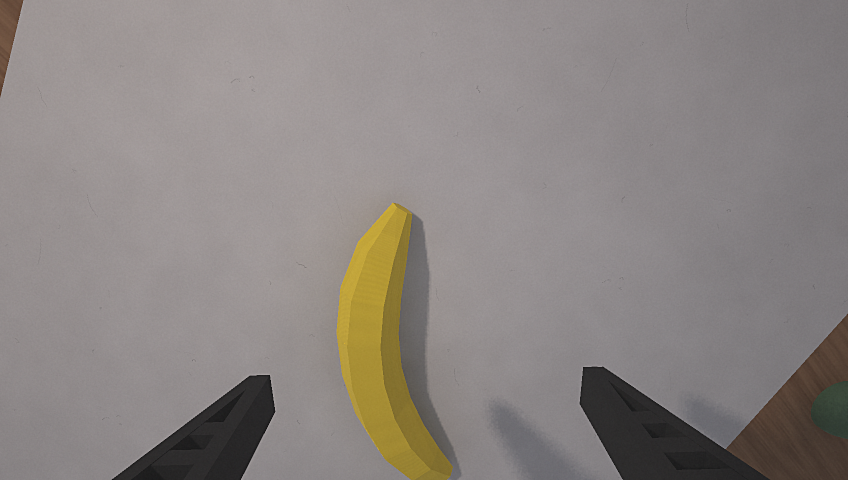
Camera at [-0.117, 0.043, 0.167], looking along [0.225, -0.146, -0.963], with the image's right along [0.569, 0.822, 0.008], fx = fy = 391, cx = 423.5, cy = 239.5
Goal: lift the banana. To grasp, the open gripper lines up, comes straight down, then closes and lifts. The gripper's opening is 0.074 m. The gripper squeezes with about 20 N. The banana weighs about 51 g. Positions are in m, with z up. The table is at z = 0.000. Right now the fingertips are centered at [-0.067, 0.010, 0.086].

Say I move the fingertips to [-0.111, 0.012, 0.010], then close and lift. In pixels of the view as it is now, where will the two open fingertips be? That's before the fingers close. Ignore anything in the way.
[272, 190] and [457, 186]

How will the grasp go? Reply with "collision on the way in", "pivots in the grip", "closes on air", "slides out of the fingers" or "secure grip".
closes on air
